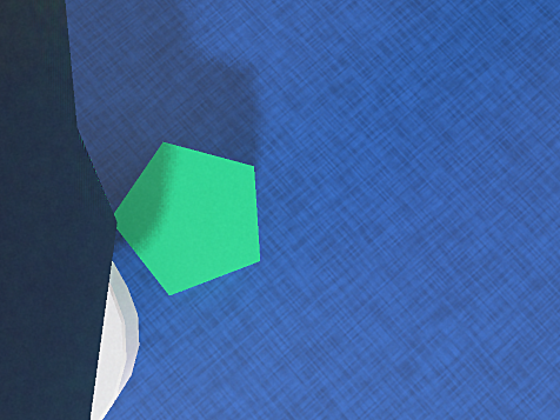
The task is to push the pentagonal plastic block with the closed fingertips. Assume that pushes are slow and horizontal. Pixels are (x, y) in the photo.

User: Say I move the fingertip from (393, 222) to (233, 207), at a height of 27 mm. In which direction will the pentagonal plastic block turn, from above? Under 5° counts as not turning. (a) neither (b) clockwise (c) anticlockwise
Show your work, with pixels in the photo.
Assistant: In the photo, it goes mostly left.
The center of mass is at (191, 225).
The push's line passes above the center of mass.
Pushing left, above the center of mass, turns it counterclockwise.
Answer: c
